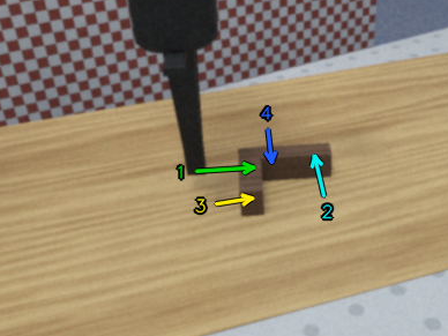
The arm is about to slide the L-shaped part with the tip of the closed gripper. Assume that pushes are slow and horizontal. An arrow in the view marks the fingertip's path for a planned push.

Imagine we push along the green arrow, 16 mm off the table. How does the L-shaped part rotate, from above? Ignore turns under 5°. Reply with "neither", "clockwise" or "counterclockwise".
neither

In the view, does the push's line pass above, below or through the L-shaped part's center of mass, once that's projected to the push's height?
Through it

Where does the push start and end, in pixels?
From (196, 171) to (253, 167)
